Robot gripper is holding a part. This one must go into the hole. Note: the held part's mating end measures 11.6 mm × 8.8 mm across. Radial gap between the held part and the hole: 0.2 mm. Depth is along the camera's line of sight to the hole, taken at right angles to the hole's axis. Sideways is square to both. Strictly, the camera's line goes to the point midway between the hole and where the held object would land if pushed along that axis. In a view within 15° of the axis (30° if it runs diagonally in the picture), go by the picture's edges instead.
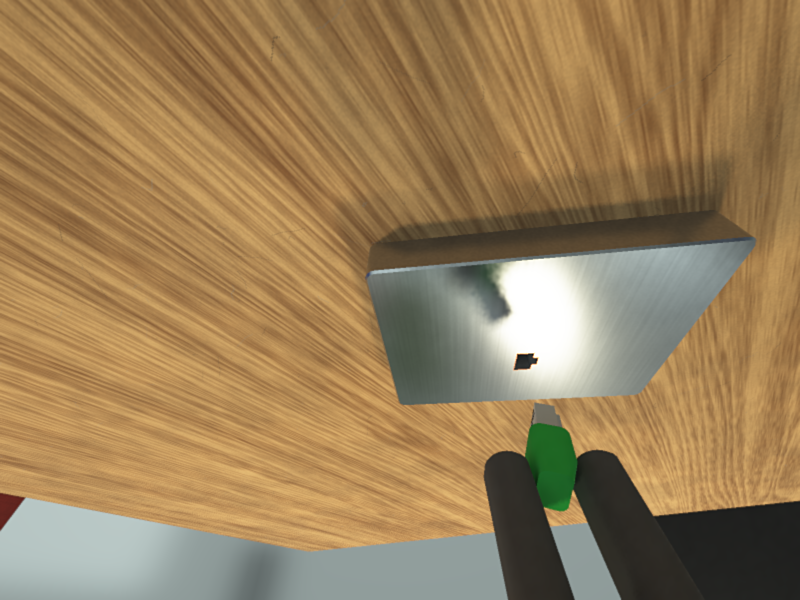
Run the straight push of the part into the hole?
No. Tilt the part's back end 5° right and 30° away from the camera, pivoting on its leading end. Roll it 3° counterclockwise, as seen from its back end. Shift the part 0.7 mm away from the camera. Then push it straight in.

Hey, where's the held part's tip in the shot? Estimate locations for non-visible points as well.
[541, 417]

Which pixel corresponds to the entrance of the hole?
[523, 361]

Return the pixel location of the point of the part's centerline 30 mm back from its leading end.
[552, 485]

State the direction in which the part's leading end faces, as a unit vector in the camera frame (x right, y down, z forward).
[0.30, -0.30, 0.90]

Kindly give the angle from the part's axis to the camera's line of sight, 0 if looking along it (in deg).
37°

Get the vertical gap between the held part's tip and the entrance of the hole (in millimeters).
24.7 mm

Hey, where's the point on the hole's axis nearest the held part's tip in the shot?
[541, 417]

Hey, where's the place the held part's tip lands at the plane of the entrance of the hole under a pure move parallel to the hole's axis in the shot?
[524, 360]

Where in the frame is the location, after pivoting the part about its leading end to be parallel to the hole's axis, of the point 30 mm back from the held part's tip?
[572, 513]
